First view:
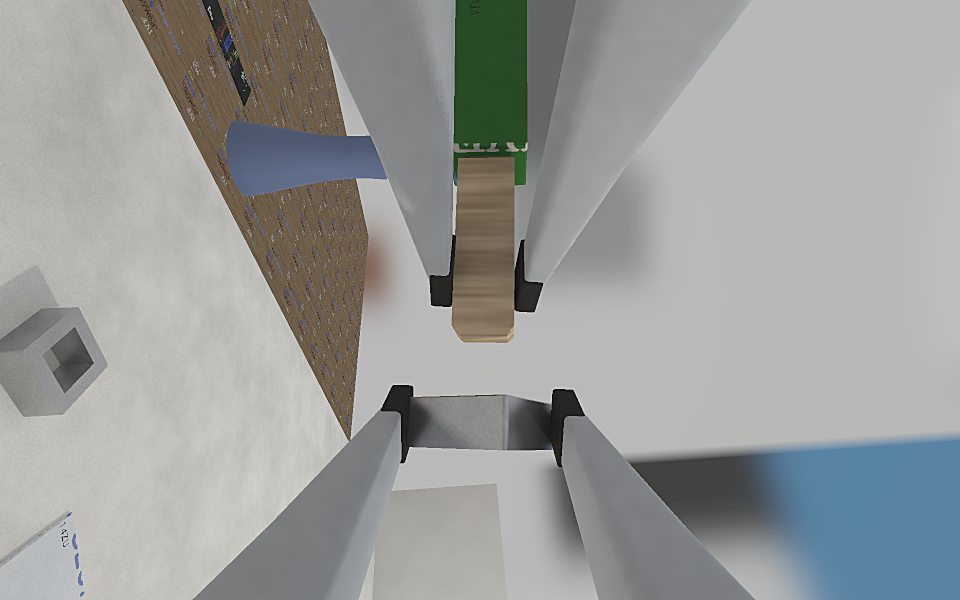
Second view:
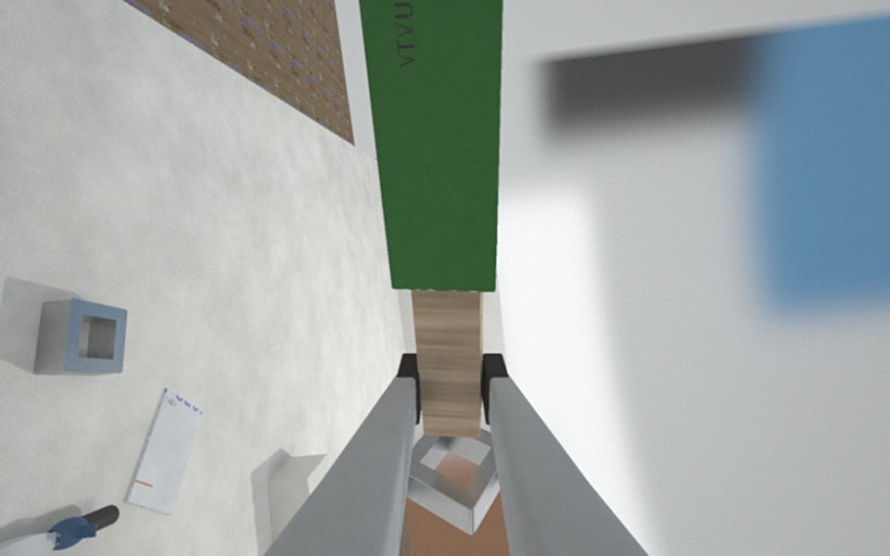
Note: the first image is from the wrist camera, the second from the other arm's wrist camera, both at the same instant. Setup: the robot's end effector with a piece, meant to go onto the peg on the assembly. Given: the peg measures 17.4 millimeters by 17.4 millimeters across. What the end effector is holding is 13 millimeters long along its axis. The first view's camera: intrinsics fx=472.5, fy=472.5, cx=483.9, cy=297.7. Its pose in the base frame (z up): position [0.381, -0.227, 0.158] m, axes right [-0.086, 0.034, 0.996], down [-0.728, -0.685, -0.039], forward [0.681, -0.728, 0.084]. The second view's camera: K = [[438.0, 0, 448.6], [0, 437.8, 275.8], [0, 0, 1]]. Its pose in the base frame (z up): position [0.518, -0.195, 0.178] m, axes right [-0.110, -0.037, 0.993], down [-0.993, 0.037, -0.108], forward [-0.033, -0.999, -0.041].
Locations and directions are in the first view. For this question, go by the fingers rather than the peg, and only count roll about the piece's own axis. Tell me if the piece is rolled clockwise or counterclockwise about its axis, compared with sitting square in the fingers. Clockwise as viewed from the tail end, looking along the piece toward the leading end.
Counterclockwise
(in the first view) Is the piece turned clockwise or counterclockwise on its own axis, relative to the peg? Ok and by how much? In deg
26° counterclockwise
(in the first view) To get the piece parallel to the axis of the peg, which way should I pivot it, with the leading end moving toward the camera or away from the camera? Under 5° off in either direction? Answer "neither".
neither
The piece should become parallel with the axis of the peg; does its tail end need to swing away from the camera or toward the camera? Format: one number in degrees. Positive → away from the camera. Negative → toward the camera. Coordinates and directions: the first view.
+1
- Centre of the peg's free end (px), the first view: [484, 338]
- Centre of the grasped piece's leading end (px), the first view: [483, 400]
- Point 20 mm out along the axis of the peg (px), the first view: [482, 408]
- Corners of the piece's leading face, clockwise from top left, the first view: [407, 397], [506, 394], [553, 403], [465, 405]
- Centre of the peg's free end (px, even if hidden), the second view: [454, 419]
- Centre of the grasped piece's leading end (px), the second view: [456, 454]
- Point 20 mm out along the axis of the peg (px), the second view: [456, 459]
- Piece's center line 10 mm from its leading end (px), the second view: [456, 473]
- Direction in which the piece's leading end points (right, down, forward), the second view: [-0.03, -0.88, -0.48]
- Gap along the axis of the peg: 18 mm
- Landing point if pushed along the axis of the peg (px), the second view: [454, 418]
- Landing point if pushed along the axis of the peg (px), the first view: [484, 338]
